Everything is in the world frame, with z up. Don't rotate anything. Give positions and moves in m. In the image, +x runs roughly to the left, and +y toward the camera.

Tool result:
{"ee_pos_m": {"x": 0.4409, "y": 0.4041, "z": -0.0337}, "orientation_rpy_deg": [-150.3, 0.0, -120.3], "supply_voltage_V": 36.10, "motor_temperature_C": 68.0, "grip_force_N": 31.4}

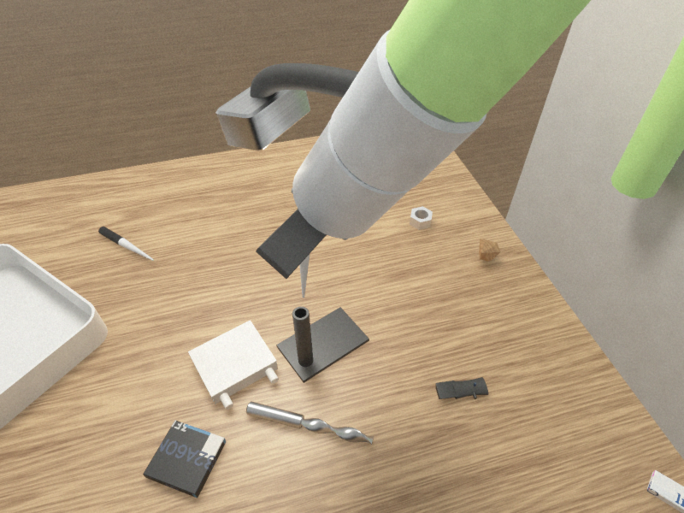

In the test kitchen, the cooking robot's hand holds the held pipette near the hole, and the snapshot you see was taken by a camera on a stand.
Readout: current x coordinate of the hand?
0.4409
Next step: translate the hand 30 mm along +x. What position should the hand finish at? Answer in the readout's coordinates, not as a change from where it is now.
{"x": 0.4709, "y": 0.4041, "z": -0.0337}
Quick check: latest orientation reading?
[-150.3, 0.0, -120.3]
